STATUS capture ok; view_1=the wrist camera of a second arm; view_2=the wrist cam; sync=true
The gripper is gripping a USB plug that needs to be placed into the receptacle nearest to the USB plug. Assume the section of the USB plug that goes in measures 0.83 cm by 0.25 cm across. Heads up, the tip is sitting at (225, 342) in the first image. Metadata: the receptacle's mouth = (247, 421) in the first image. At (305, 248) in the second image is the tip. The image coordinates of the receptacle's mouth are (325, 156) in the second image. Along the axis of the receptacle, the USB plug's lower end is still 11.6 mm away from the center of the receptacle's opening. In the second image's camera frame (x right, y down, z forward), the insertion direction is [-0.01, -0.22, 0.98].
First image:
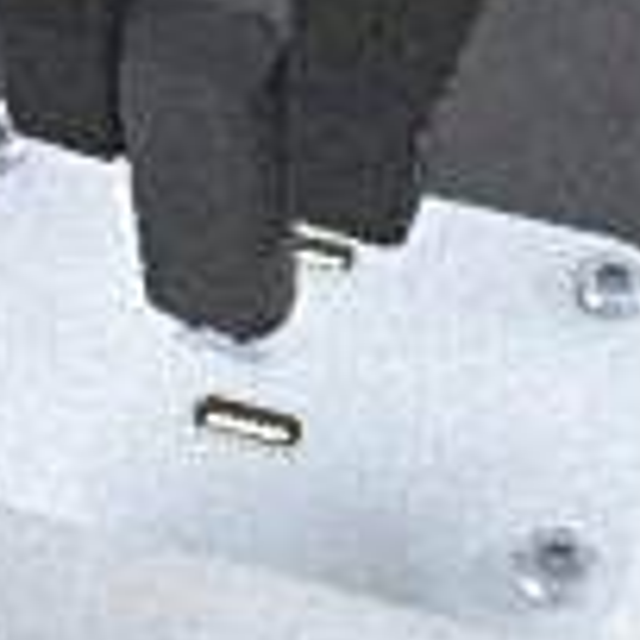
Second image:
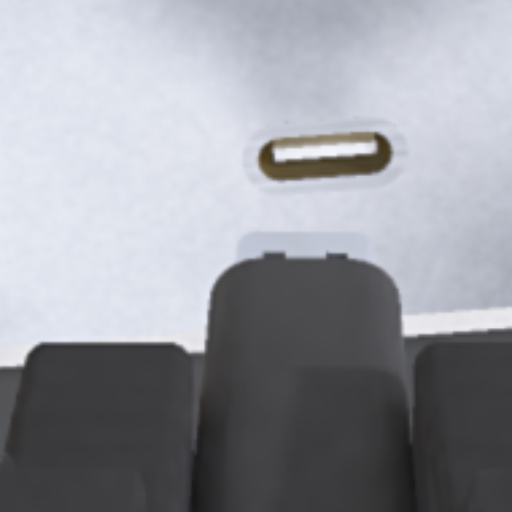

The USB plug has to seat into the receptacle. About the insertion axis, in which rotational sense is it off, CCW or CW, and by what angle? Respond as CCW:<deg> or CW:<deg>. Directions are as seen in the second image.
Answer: CW:5
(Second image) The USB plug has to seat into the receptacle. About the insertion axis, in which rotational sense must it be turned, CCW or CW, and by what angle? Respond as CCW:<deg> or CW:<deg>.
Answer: CCW:5
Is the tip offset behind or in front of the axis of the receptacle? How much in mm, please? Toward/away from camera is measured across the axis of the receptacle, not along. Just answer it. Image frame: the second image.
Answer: 0.8 mm behind
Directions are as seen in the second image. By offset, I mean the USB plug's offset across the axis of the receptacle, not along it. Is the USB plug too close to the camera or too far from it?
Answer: Too far
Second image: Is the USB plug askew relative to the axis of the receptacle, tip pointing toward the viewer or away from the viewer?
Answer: toward
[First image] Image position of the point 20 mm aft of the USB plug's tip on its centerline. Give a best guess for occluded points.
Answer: (213, 183)
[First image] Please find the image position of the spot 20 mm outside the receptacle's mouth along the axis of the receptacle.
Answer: (247, 272)
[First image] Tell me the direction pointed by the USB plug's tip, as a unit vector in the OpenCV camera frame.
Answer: [-0.02, 0.65, 0.76]
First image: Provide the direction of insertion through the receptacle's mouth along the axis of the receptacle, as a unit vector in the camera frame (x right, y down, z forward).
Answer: [-0.05, 0.68, 0.73]
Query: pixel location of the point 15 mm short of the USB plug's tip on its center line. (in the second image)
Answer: (304, 387)
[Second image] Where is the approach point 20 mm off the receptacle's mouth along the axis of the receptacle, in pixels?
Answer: (331, 301)
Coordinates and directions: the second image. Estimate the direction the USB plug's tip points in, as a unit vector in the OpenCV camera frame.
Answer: [0.00, -0.27, 0.96]
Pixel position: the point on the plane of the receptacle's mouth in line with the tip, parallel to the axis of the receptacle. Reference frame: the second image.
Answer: (304, 168)
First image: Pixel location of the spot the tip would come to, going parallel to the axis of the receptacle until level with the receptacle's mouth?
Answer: (226, 425)
